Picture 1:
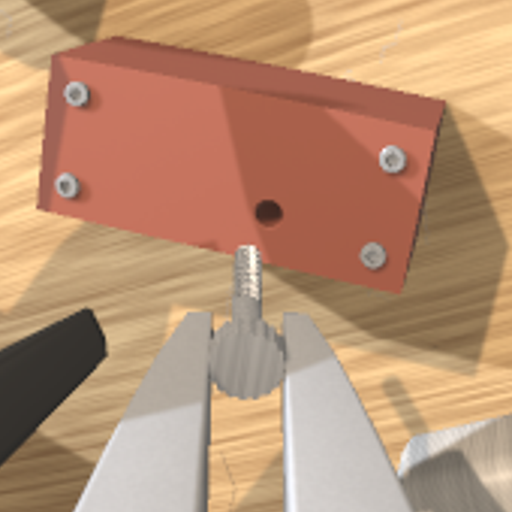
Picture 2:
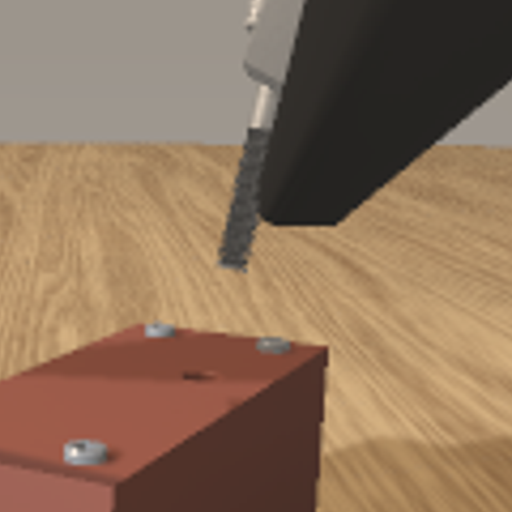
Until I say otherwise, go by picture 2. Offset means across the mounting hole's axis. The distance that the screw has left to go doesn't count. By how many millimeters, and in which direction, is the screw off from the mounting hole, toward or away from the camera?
0.8 mm toward the camera

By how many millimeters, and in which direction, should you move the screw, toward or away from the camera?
0.8 mm away from the camera

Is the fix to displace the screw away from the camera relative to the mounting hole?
Yes

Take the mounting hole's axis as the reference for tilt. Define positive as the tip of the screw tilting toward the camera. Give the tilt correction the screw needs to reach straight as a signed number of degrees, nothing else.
-12

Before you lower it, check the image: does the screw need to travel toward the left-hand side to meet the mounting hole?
Yes

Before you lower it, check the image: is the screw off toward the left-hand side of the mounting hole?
No

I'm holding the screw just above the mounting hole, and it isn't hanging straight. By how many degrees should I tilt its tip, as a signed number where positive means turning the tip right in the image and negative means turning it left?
10°

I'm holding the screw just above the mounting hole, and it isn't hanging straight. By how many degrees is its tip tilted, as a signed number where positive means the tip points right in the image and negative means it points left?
-10°
